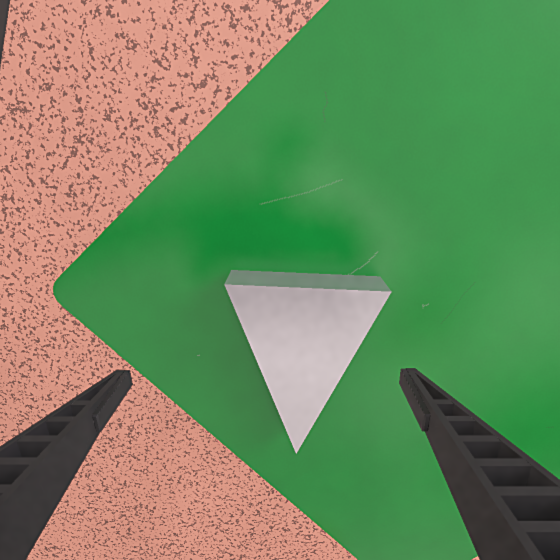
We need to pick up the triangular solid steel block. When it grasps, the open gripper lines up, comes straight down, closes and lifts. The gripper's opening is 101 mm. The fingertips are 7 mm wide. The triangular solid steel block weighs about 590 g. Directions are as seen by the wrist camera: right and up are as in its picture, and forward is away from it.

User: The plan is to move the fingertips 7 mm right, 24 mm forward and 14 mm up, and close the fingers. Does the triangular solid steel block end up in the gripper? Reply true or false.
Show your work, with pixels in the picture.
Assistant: Open fingertips: (170, 331) and (396, 329)
Their height above the table: 28 mm
Way in: clear.
Between the pads: nothing. They close 8 mm short of it.
Answer: false

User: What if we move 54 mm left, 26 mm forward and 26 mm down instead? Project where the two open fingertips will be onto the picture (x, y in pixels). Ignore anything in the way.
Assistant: (36, 419) and (257, 419)

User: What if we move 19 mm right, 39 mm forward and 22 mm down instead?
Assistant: (203, 400) and (410, 400)

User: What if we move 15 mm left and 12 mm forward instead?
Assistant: (107, 368) and (351, 367)

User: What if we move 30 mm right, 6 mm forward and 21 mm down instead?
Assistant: (212, 423) and (469, 423)

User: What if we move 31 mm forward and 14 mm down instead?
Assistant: (159, 388) and (376, 387)

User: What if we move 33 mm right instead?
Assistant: (219, 376) and (488, 375)
